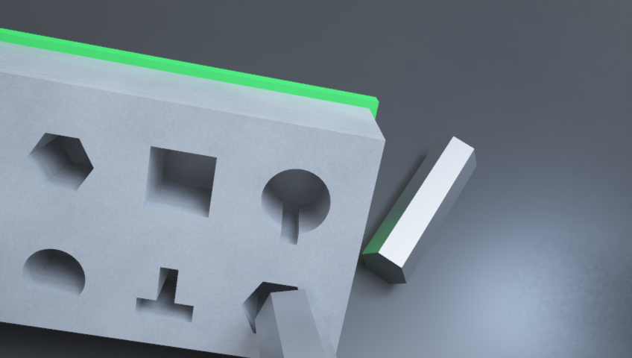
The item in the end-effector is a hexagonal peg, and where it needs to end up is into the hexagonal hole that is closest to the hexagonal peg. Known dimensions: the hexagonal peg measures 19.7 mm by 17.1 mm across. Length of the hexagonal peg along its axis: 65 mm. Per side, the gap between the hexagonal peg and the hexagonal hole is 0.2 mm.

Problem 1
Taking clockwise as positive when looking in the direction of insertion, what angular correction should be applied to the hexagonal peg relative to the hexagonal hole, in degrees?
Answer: 11°

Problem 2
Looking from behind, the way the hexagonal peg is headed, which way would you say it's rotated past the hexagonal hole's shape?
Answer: Counterclockwise.

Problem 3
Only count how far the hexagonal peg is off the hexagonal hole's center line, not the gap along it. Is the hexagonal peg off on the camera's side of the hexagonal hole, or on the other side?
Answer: the other side

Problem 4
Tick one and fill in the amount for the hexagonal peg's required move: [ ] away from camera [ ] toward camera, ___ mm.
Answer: Toward camera, 1 mm

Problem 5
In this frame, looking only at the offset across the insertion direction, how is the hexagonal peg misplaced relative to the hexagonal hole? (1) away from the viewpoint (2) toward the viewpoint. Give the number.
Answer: 1

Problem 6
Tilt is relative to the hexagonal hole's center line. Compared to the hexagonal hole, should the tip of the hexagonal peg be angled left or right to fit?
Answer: Right.

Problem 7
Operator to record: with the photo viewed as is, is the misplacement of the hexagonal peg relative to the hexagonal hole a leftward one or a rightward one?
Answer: Rightward
